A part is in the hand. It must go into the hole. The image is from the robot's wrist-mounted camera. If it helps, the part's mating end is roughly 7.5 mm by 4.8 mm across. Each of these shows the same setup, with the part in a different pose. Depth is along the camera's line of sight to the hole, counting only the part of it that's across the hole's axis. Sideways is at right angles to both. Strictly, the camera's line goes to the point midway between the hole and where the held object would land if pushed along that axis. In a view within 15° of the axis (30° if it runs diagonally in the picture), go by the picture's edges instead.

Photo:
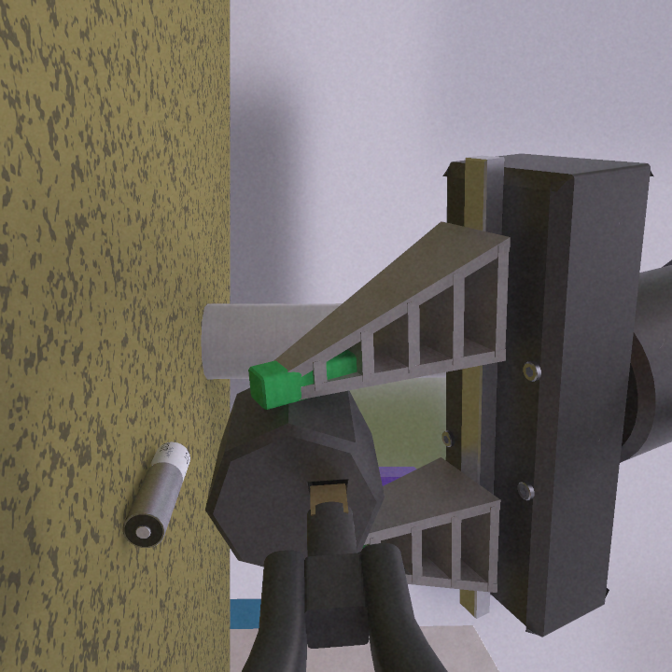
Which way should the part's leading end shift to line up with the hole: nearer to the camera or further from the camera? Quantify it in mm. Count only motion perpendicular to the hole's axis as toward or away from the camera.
0 mm

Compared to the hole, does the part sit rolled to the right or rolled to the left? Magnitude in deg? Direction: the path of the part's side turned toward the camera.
0°

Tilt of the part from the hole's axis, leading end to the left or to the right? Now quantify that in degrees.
0°
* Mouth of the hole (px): (328, 492)

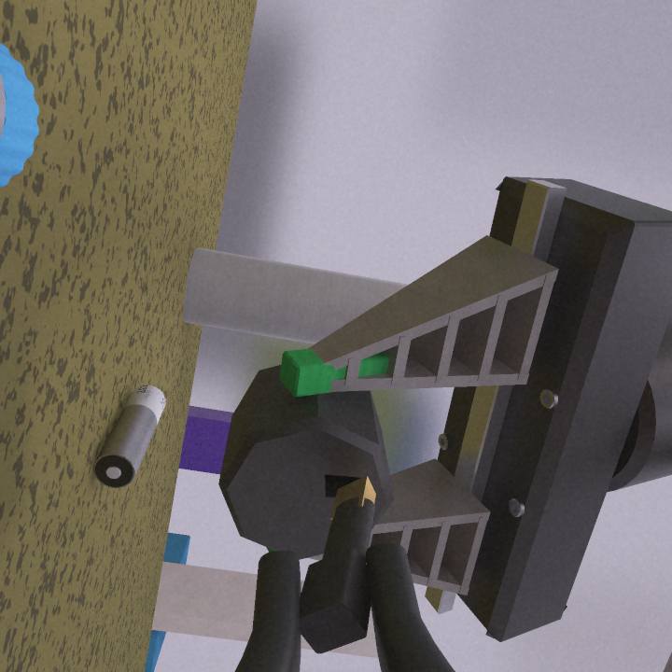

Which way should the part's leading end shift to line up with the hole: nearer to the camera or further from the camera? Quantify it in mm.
2 mm further

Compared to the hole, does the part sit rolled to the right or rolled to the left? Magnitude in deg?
41° left

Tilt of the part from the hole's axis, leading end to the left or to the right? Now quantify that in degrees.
11° right
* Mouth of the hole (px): (342, 487)

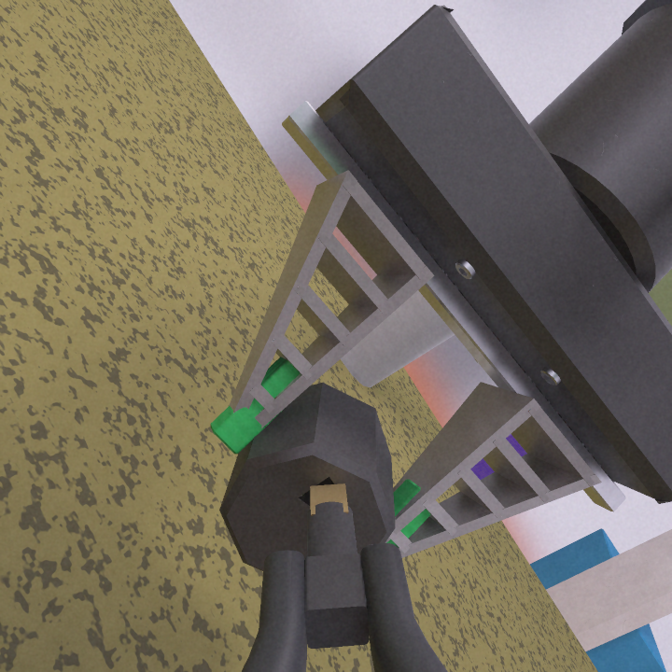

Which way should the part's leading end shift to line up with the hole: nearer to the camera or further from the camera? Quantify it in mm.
1 mm further

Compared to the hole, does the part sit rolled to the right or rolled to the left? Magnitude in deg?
37° right

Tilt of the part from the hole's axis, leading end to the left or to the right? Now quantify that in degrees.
5° left
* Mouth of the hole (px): (322, 496)

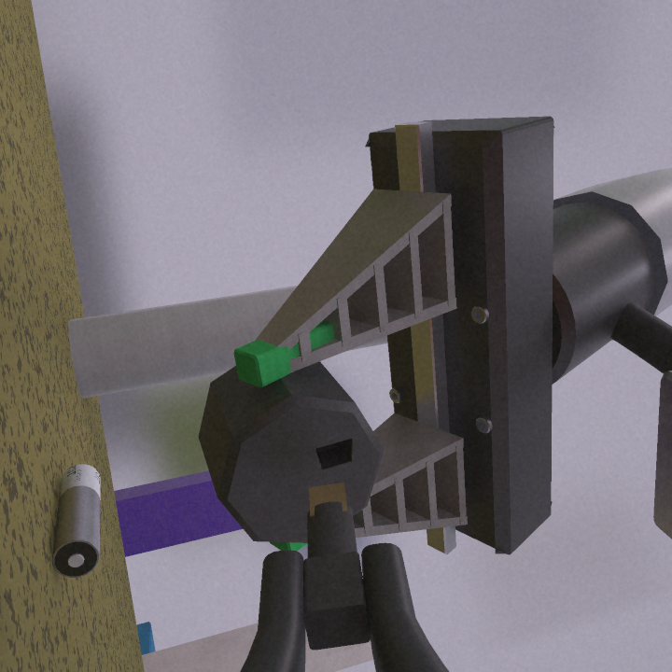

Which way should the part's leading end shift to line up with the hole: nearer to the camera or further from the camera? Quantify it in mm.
2 mm nearer

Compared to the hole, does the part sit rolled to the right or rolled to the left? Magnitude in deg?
1° left

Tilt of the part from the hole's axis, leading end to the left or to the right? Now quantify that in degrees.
14° right
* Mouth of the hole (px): (335, 455)

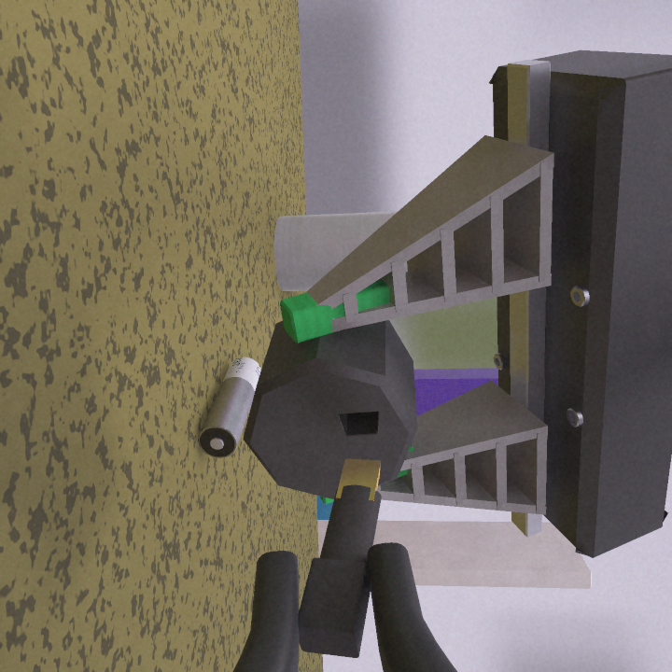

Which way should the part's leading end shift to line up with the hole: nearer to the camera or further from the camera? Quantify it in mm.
5 mm nearer

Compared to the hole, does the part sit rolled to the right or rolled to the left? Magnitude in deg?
0°

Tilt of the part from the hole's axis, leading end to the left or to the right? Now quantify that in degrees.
7° right
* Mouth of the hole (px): (359, 424)

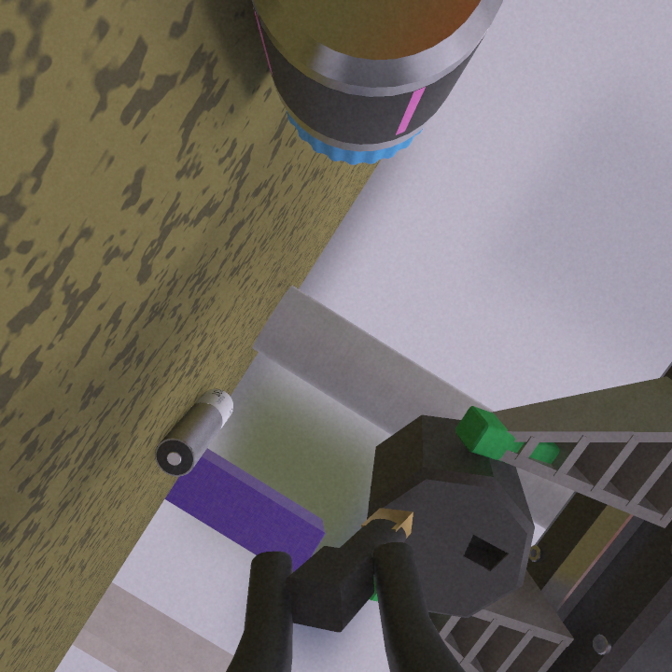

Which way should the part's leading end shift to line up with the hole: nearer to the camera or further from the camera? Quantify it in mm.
12 mm further

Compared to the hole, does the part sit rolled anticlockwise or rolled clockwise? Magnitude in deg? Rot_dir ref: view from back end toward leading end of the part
34° anticlockwise

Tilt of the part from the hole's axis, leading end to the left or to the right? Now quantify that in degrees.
19° right
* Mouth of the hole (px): (483, 554)

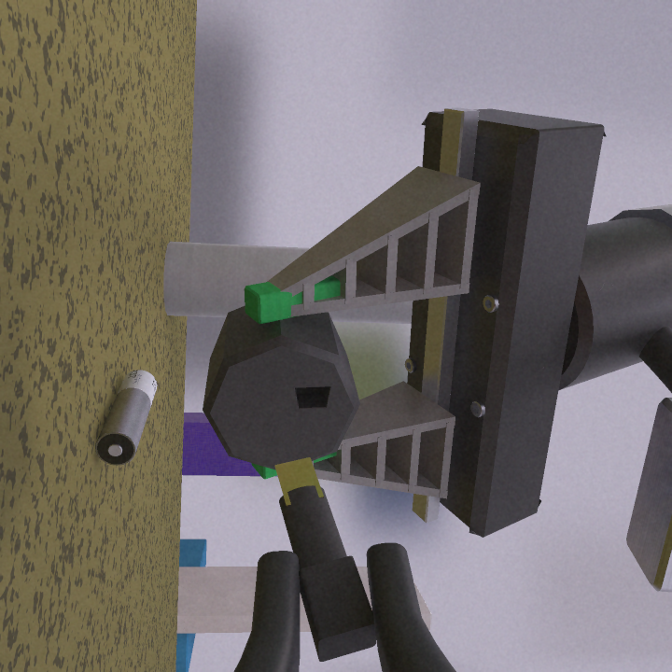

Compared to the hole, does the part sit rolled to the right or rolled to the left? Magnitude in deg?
4° left

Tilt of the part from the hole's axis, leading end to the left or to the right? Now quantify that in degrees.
10° left
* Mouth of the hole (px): (312, 397)

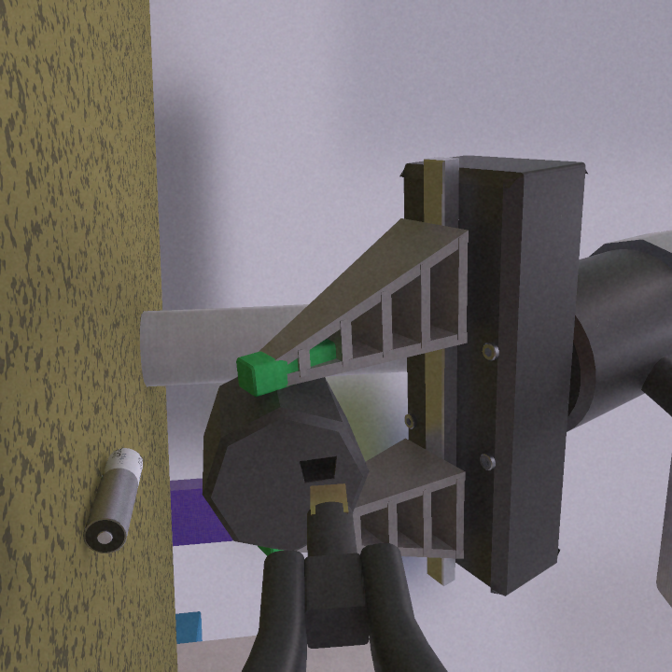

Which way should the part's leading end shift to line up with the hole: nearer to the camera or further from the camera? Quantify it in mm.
1 mm further

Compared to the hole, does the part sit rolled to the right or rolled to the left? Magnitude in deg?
0°

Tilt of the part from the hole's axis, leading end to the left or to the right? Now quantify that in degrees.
7° right
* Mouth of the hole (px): (318, 470)
